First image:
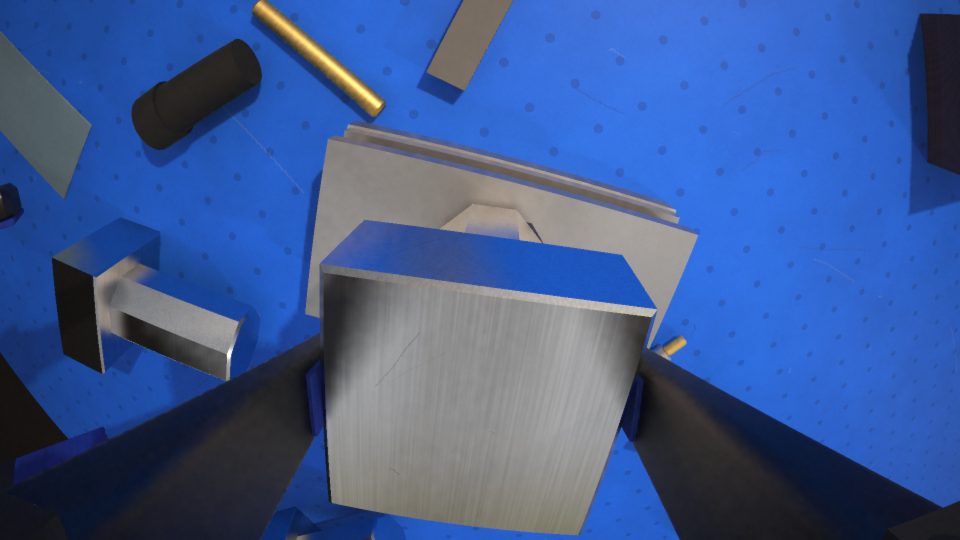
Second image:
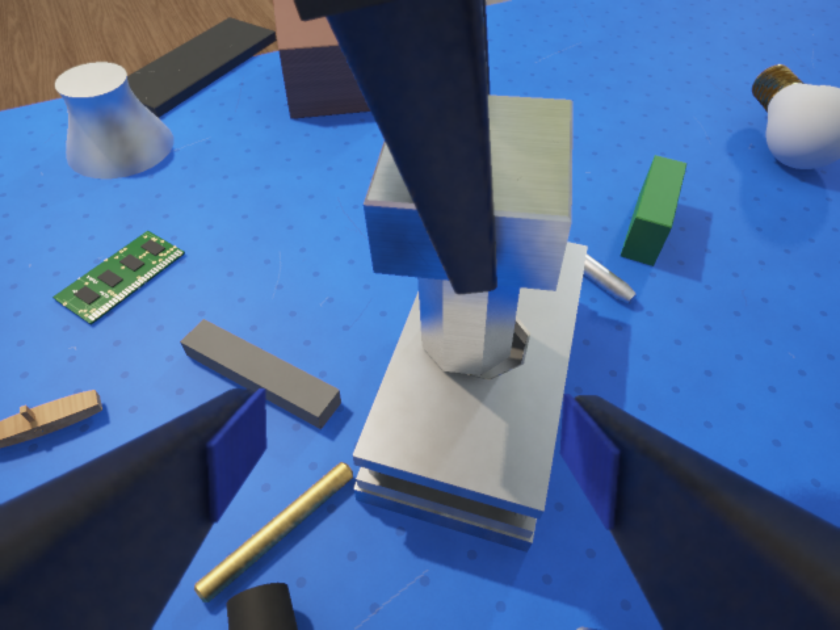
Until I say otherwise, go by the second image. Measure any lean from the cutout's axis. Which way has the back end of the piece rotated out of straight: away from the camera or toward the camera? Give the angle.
Toward the camera, 2.1°

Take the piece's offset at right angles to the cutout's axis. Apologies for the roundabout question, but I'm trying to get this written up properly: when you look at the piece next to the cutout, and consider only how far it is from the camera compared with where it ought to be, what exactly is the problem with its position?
It's too close to the camera

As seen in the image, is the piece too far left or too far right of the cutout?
Too far left

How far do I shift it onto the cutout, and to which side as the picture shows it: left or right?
5 mm to the right

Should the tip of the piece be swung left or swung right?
It should be swung left.
